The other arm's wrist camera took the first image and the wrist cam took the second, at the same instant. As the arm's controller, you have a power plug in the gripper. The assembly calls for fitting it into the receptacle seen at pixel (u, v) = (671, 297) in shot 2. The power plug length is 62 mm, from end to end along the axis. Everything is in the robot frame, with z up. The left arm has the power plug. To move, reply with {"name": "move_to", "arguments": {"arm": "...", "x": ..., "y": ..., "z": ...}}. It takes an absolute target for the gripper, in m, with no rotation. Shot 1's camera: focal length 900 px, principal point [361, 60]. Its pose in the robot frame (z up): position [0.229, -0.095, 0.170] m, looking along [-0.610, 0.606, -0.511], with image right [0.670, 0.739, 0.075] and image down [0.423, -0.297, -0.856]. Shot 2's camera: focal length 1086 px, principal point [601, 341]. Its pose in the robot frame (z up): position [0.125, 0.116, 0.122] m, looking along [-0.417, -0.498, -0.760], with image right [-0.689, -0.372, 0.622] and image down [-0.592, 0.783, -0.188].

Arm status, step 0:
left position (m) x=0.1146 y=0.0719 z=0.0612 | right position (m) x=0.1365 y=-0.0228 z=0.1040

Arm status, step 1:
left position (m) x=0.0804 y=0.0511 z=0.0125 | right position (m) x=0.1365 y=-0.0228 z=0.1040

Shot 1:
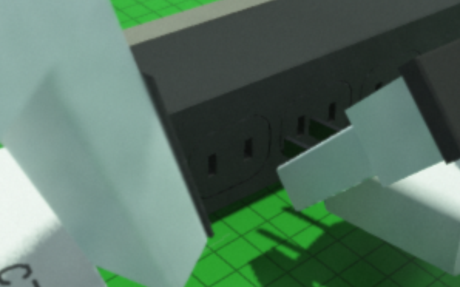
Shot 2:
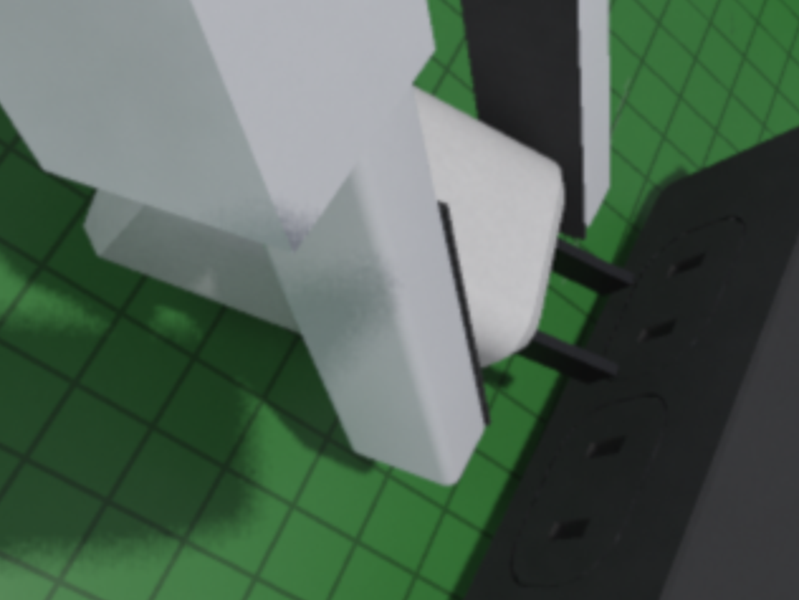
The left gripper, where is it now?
x=0.0804 y=0.0511 z=0.0125
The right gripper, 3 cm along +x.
{"name": "move_to", "arguments": {"arm": "right", "x": 0.1665, "y": -0.0228, "z": 0.1040}}
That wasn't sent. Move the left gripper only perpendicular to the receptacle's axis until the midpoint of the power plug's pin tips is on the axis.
{"name": "move_to", "arguments": {"arm": "left", "x": 0.0804, "y": 0.0349, "z": 0.0053}}
